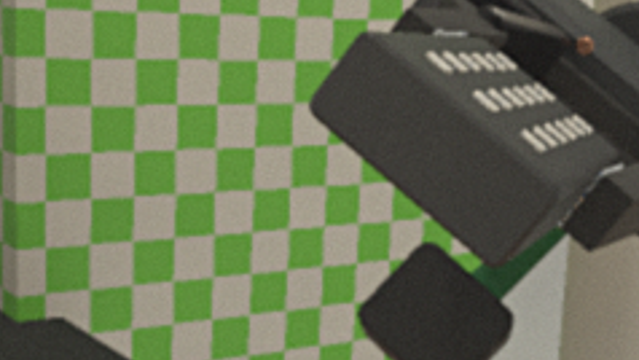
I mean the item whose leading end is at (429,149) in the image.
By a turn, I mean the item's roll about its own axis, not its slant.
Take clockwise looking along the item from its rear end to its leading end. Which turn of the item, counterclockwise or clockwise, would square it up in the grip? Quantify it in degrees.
0 degrees
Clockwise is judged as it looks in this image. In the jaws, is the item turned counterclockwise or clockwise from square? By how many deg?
0 degrees
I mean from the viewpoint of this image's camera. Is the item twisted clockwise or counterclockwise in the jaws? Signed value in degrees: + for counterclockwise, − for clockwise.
0
